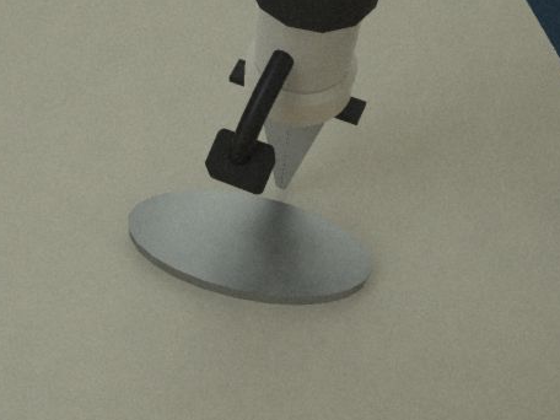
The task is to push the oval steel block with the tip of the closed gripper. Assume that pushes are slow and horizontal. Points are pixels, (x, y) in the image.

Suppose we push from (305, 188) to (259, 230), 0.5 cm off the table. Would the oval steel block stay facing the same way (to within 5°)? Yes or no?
Yes
